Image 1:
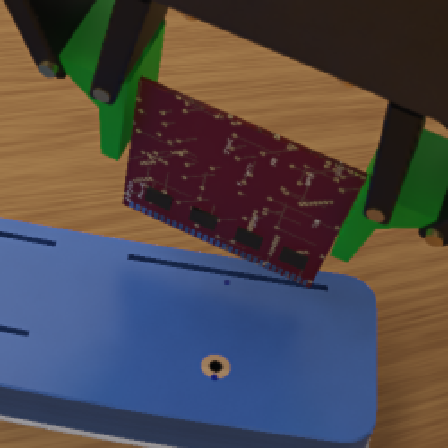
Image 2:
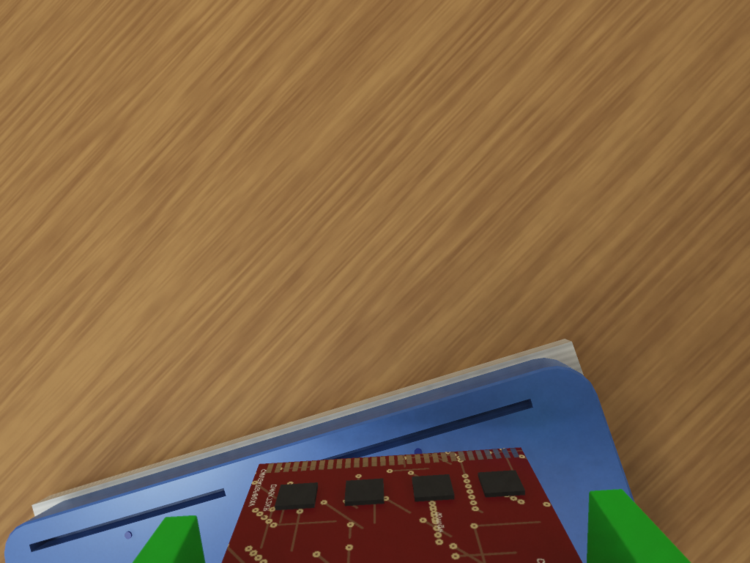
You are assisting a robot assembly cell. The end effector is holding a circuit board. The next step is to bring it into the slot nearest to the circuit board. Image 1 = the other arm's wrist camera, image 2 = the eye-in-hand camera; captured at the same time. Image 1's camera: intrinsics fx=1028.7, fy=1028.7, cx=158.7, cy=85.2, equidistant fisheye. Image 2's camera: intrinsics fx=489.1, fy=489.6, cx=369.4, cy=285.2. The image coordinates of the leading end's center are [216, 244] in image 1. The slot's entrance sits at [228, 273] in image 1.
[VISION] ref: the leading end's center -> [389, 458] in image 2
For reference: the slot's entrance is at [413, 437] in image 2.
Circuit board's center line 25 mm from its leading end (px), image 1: [229, 203]
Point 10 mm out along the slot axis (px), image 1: [232, 250]
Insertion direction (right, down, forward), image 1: [-0.09, 0.78, 0.62]
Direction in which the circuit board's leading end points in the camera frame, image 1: [-0.09, 0.58, 0.81]
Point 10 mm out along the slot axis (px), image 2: [411, 450]
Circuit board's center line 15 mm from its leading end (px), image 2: [392, 500]
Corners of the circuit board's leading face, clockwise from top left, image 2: [263, 463], [516, 447], [516, 453], [264, 469]
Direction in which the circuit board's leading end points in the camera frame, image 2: [0.00, -0.23, 0.97]
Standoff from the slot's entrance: 12 mm
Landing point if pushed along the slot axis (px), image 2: [393, 442]
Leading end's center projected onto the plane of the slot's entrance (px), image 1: [211, 270]
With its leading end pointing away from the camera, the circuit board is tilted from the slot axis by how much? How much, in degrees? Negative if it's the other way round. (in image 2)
-12
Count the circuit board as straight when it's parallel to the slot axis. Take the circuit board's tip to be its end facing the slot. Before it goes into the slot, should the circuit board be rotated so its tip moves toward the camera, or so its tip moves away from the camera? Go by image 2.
It should be rotated so its tip moves away from the camera.
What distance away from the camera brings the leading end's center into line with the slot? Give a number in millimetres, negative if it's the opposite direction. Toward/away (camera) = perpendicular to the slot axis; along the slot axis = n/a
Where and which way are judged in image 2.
-3
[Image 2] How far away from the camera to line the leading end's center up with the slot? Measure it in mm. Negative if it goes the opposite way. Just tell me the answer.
-3
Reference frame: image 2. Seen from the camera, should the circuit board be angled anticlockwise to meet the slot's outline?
Yes
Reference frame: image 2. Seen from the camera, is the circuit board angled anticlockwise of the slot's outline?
No
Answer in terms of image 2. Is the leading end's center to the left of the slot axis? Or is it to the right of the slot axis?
Left
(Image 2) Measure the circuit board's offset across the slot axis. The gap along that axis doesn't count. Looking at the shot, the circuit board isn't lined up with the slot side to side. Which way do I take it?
Right
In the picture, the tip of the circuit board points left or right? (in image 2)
left
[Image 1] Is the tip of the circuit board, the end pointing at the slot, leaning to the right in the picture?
No
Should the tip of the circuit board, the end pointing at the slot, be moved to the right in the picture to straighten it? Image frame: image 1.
Yes
